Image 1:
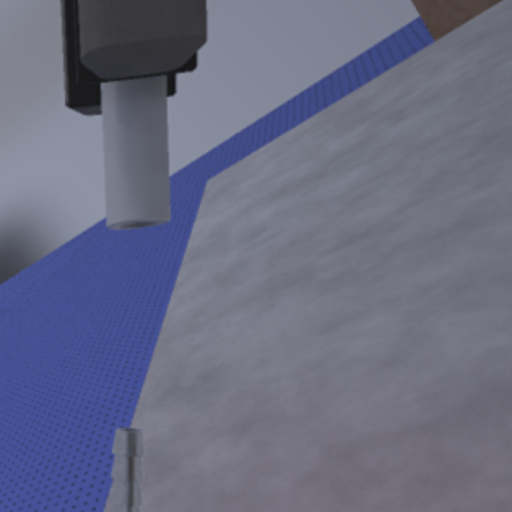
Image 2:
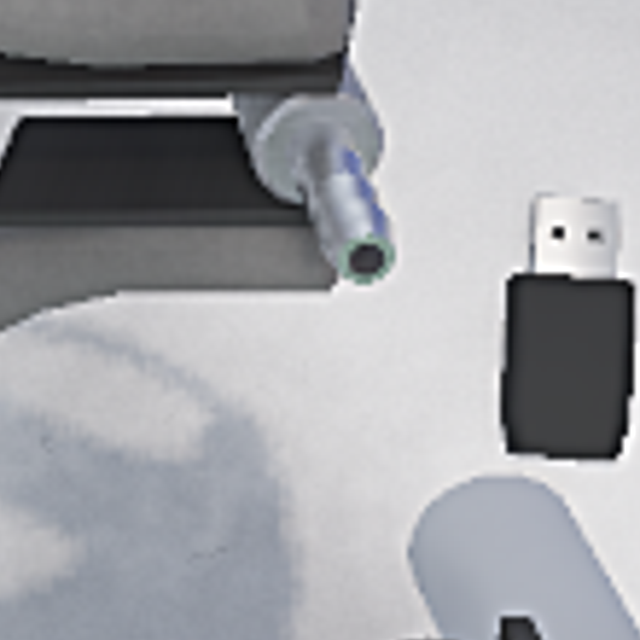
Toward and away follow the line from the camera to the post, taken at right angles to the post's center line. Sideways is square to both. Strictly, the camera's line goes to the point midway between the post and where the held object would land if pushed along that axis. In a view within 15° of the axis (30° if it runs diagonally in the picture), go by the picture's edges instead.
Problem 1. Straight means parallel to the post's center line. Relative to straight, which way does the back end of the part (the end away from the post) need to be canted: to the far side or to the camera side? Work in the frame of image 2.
Far side
